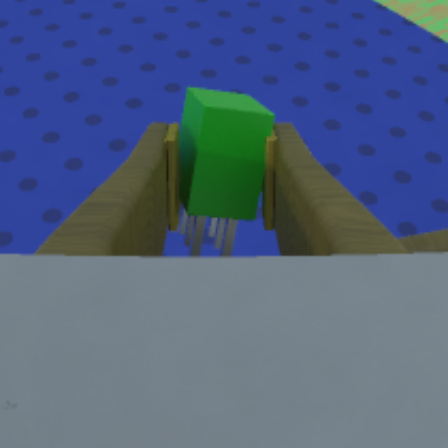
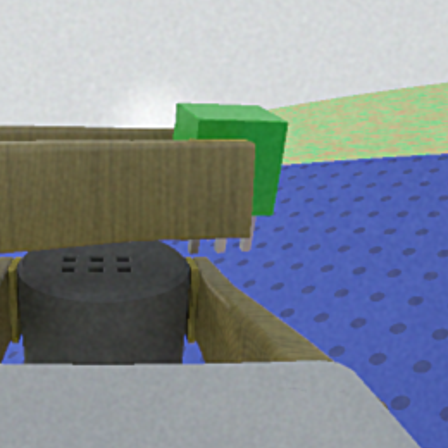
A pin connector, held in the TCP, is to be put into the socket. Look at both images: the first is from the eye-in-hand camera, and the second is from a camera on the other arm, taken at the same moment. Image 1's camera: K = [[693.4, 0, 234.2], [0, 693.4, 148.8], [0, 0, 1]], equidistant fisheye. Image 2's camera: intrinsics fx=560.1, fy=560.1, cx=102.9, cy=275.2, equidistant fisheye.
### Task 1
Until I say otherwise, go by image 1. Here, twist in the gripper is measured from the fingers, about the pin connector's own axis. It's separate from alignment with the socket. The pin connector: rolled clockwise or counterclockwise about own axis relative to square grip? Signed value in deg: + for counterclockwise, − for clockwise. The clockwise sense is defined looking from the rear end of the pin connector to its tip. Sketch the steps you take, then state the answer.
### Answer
Across its tip, its midline runs from (184, 244) to (222, 247)
Square in the fingers, that would run from (183, 242) to (223, 248)
So it's rolled about 12° counterclockwise
=> 12
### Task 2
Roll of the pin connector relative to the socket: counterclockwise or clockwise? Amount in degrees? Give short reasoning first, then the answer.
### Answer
Across its tip, its midline runs from (184, 244) to (222, 247)
Matched to the socket, that would run from (183, 242) to (223, 248)
So it's rolled about 12° counterclockwise
=> counterclockwise, 12 deg
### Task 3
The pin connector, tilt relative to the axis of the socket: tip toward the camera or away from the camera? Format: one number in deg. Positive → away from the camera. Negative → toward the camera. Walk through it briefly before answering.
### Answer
If it were straight, the pin connector would be seen about 67° from end-on
It's seen about 69° from end-on
Its rear end leans 69 - 67 = 2° away from the camera, so its tip points toward the camera
=> -2
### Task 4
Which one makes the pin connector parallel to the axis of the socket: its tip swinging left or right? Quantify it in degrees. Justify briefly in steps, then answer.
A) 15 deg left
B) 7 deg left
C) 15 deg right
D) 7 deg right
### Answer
Tip at (203, 245)
30 mm back along its center line: (222, 134)
If it were straight, that would be at (208, 134)
The difference has a component of 14.2 px right
At about 4.01 px/mm, that's 14.2 / 4.01 = 3.5 mm
Its rear end leans asin(3.5 / 30) = 7° that way, so its tip points left
=> D
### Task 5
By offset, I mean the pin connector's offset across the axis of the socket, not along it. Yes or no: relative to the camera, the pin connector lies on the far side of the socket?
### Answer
Yes
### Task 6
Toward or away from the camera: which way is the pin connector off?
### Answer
Away from the camera
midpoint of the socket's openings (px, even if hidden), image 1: (189, 334)
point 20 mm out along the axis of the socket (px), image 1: (192, 252)
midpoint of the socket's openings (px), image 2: (96, 263)
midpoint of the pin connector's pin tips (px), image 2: (214, 244)
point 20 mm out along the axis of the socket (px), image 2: (96, 197)
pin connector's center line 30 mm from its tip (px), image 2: (227, 144)
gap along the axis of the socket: 7.0 mm
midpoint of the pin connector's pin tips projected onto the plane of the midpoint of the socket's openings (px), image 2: (212, 266)
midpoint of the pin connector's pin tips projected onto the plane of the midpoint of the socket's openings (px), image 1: (202, 269)
